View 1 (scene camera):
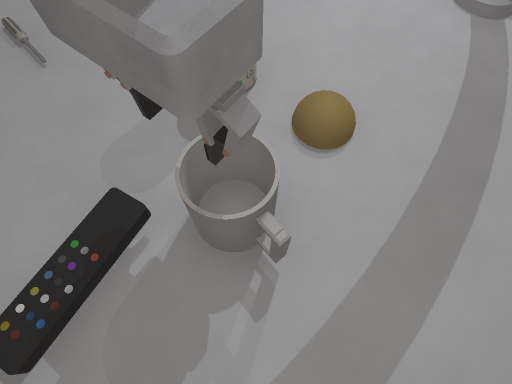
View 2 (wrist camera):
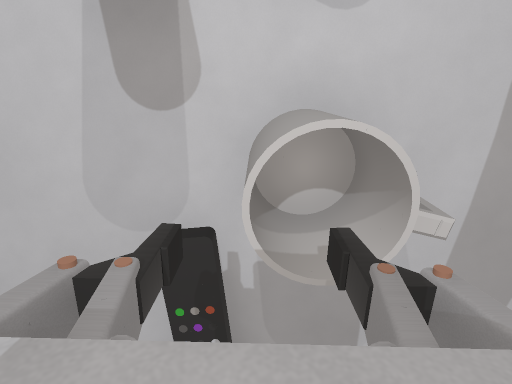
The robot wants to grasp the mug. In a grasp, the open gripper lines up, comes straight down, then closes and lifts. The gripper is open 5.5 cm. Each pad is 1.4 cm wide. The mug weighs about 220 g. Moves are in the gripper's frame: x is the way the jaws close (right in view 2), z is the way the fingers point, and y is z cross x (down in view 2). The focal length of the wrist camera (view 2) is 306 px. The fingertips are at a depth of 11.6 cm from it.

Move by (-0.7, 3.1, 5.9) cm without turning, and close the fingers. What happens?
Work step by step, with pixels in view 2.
Open fingertips: (196, 242) and (289, 244)
Their height above the table: 5.4 cm
Way in: a finger hits the mug at (297, 273).
Answer: A finger hits the mug on the way in.
